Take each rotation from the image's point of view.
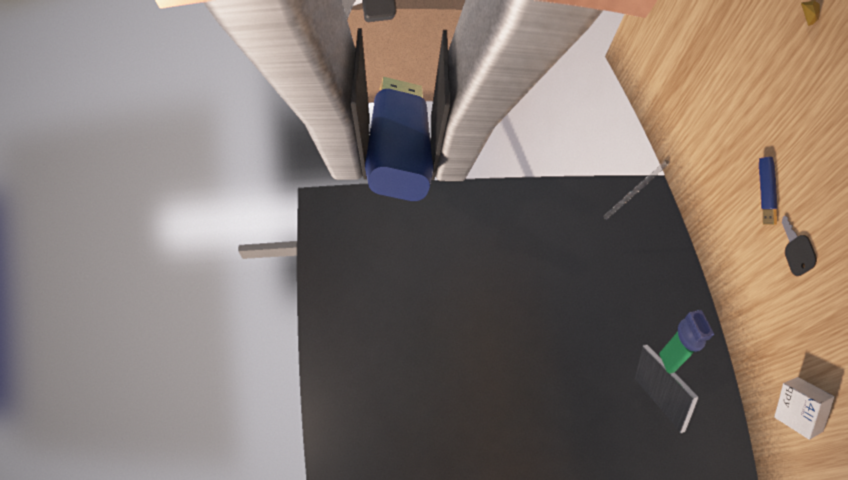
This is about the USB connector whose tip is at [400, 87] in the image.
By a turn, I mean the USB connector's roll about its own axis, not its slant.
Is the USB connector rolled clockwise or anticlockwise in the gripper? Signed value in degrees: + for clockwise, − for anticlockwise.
14
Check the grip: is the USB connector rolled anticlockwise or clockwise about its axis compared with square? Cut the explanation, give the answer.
clockwise
